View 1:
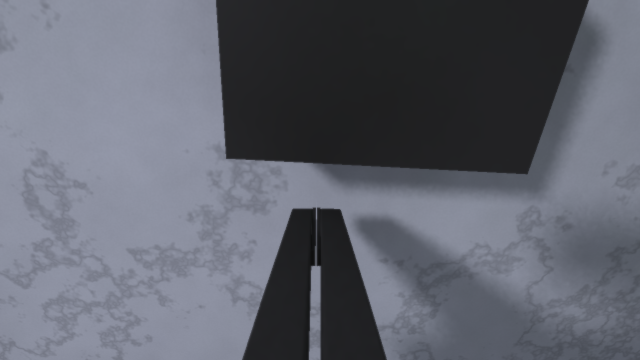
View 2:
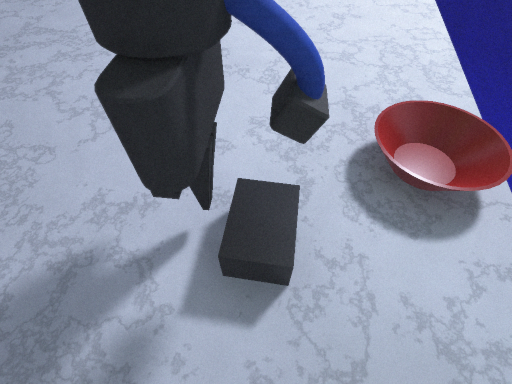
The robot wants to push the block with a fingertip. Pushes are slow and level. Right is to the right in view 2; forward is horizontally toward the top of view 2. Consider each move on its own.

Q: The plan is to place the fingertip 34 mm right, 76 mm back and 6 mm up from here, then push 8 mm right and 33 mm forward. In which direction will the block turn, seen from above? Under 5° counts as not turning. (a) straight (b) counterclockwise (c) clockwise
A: a

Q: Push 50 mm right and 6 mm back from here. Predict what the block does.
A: It slides, and turns clockwise by about 25° (seen from above).

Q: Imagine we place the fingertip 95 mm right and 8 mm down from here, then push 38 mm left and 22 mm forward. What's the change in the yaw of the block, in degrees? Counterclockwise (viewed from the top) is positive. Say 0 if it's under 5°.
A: 30

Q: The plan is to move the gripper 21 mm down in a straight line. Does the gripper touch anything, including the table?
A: No

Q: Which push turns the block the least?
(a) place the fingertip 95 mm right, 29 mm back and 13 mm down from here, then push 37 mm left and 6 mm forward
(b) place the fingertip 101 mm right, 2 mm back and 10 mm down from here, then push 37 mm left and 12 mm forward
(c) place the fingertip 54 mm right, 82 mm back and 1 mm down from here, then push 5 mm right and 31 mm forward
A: (a)

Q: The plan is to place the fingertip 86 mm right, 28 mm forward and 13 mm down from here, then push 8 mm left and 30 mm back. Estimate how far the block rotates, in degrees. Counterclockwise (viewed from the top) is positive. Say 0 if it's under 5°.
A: -13

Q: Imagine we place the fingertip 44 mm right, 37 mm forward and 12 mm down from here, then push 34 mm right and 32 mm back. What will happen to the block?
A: It slides, and turns clockwise by about 20° (seen from above).

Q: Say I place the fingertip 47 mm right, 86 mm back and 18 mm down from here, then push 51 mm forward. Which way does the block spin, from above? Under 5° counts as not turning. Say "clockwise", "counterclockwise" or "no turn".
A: no turn

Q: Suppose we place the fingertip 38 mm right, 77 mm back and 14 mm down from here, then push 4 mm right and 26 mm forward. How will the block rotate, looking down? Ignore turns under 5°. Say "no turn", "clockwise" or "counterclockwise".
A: no turn

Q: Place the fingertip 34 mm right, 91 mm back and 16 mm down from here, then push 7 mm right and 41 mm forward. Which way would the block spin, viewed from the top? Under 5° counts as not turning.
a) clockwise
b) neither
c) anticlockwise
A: b
